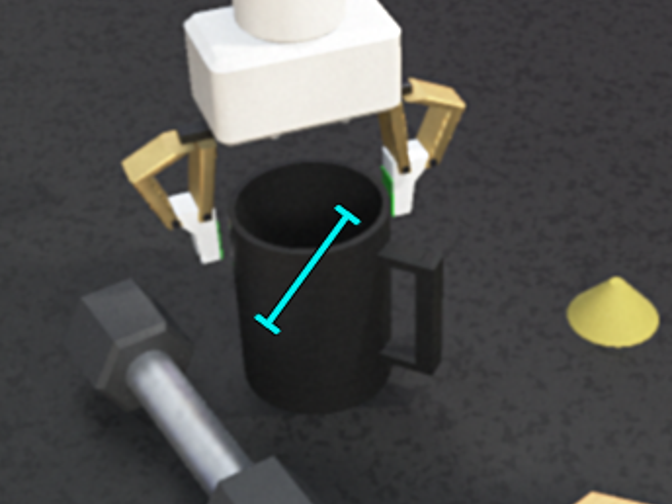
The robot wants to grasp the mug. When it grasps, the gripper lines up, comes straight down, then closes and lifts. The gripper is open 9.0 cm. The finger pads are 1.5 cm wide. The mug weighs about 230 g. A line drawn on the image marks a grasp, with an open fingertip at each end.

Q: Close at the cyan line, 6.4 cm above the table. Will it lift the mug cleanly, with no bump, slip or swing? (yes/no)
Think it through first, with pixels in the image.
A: Open fingertips: (267, 324) and (347, 214)
Way in: clear.
The fingers overlap it by 3.6 cm from their tips.
Width at the pads: 7.4 cm
Once gripped, the pads press on it head-on.
Weight: about 230 g
Center of mass: (325, 300), 0.8 cm horizontally from the middle of where it's gripped
The pads can hold that.
Answer: yes
